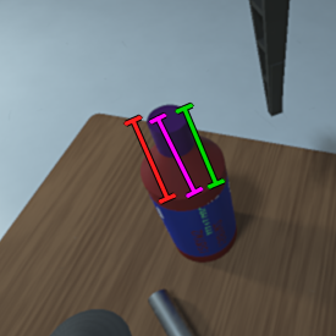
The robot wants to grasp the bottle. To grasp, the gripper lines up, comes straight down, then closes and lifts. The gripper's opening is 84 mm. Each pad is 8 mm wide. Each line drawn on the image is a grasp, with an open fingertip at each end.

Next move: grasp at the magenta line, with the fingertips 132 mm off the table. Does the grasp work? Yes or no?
Yes
